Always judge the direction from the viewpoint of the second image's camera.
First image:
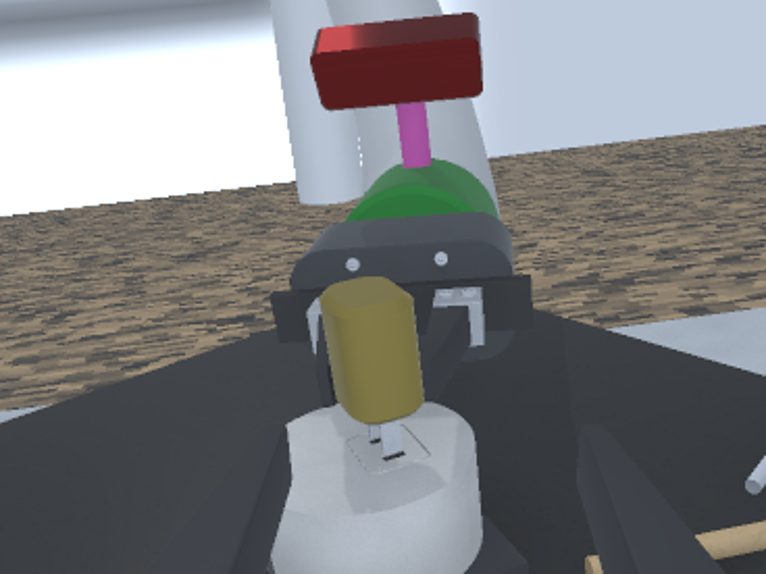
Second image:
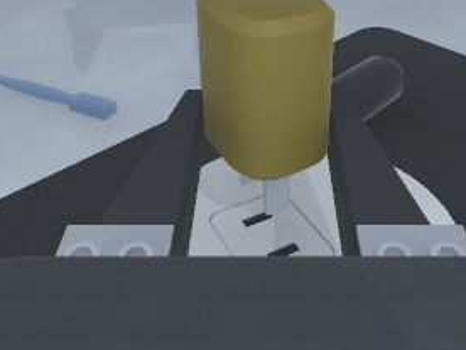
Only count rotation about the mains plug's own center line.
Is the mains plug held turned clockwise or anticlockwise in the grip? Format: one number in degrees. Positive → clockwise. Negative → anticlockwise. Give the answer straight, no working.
-29
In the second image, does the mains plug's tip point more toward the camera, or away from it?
away
